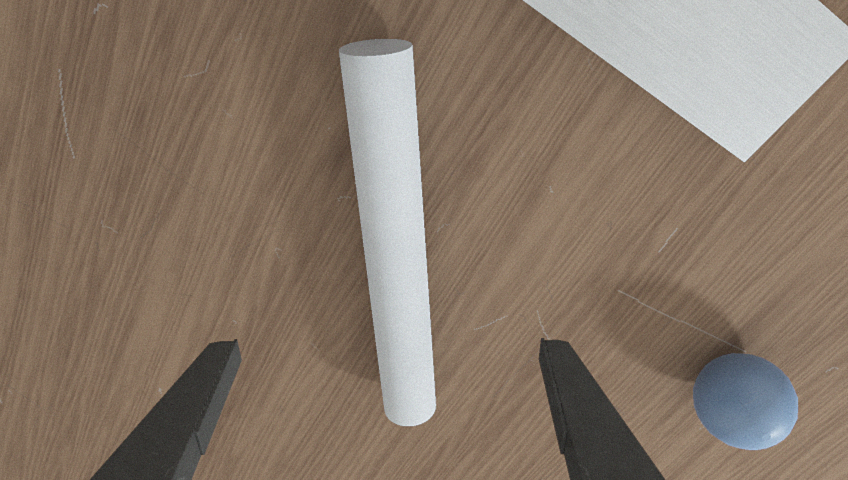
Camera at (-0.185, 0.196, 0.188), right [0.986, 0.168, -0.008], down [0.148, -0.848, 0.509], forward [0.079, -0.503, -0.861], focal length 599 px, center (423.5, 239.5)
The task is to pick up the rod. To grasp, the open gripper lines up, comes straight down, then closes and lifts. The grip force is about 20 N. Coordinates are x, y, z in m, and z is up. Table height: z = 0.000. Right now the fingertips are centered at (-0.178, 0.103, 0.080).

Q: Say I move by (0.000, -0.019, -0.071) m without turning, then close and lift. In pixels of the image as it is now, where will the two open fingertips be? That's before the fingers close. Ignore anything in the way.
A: (295, 255) and (494, 254)

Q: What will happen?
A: It's held firmly, and lifts cleanly.

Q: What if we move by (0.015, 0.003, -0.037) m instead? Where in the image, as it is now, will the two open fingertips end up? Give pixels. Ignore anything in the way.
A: (328, 263) and (573, 262)

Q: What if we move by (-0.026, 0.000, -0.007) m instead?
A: (138, 315) and (429, 314)

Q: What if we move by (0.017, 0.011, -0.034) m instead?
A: (337, 246) and (592, 244)

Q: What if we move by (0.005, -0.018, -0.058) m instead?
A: (301, 278) and (512, 277)

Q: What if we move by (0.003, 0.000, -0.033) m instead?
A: (282, 273) and (531, 271)
